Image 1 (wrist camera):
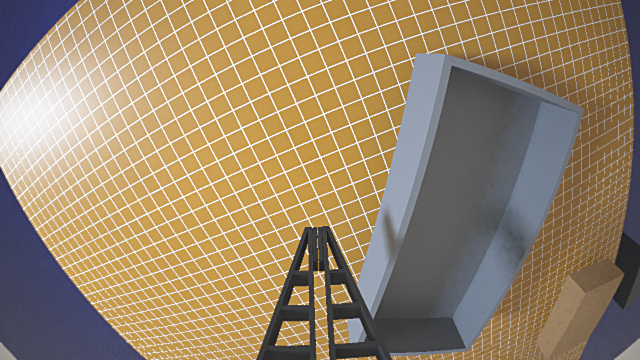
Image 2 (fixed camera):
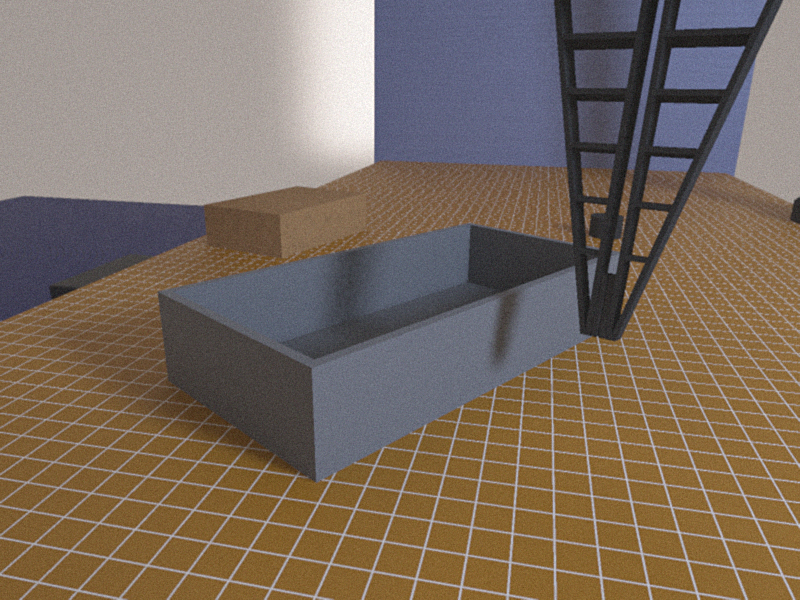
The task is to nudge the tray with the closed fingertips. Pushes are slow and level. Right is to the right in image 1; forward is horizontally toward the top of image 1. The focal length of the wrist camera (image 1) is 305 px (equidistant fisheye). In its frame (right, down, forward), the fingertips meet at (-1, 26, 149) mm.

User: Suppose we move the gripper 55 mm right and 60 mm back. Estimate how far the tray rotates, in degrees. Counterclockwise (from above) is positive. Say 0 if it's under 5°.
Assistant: 18
